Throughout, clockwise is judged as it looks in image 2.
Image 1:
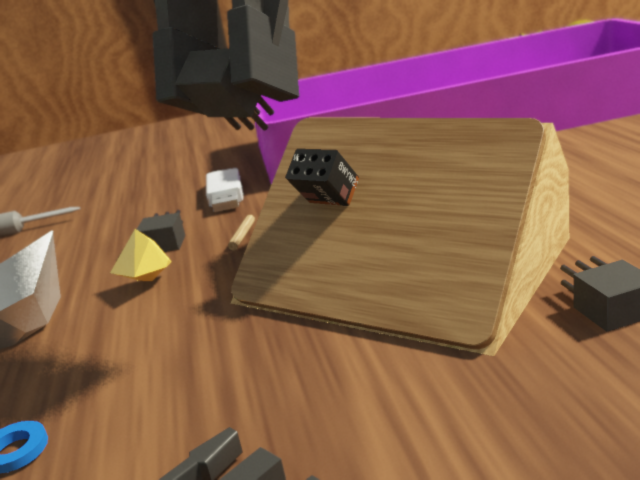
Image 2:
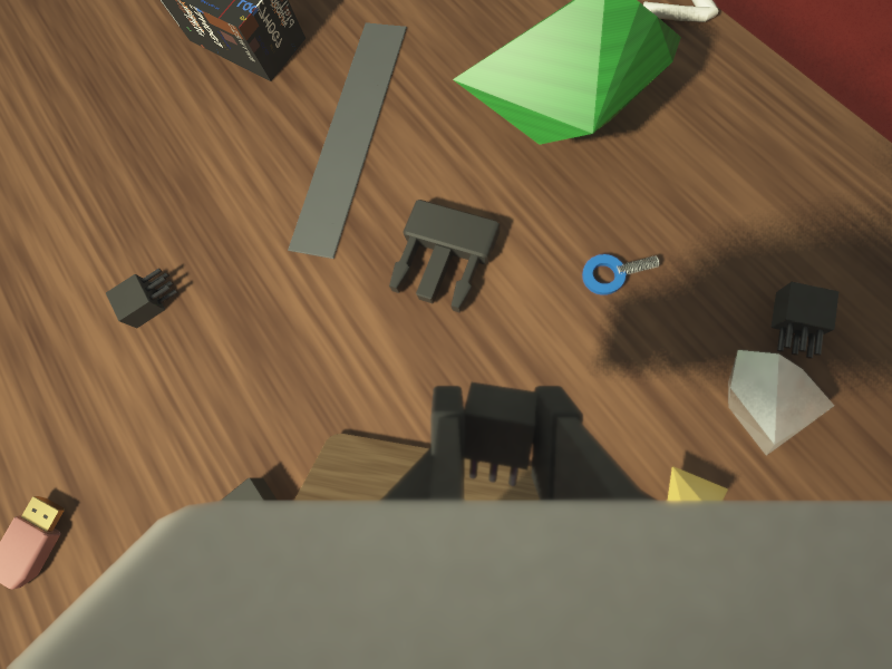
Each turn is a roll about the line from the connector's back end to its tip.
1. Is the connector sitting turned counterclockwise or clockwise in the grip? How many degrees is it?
12.1° clockwise
